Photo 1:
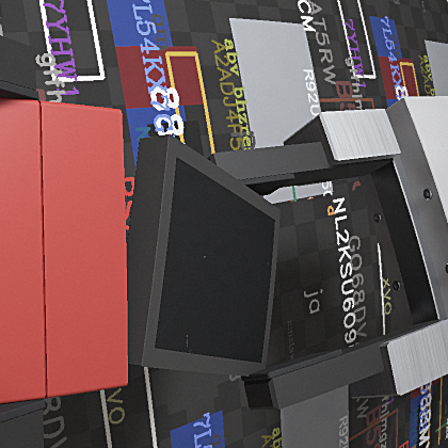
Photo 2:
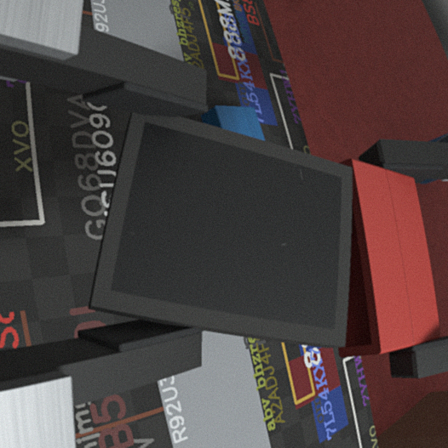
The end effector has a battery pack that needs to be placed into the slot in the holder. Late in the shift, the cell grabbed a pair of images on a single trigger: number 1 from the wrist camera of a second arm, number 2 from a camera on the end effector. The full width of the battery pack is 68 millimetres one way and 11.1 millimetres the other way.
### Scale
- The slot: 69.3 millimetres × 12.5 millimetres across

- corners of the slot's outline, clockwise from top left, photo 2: x=322, y=179, x=345, y=169, x=371, y=344, x=345, y=347
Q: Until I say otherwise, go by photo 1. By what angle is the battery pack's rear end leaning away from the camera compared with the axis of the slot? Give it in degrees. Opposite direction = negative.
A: 18
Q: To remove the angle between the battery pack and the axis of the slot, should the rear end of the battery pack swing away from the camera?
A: no
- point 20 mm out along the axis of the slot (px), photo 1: x=161, y=246
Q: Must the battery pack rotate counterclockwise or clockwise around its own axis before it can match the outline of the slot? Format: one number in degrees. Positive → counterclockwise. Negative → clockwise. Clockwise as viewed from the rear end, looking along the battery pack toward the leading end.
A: 2
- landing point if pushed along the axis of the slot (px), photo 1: x=114, y=246
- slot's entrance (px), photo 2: x=347, y=257
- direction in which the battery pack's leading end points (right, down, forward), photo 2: [0.94, 0.23, 0.25]
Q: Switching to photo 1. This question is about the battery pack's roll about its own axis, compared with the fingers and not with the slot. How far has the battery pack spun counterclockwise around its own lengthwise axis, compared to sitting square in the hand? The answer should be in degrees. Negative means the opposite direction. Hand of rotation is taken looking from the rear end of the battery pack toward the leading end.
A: 17
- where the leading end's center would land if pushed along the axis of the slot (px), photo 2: x=356, y=256
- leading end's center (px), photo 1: x=141, y=246
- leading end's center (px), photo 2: x=342, y=255
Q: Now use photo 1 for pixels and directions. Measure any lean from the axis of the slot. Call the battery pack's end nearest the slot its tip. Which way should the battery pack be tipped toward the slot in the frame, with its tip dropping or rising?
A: dropping
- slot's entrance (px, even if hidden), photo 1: x=106, y=248
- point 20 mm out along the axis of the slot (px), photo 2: x=314, y=256
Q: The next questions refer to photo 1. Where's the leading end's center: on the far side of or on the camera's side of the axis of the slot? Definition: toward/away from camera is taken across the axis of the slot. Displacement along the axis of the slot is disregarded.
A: camera's side
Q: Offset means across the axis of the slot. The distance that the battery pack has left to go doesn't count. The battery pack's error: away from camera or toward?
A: Toward the camera.
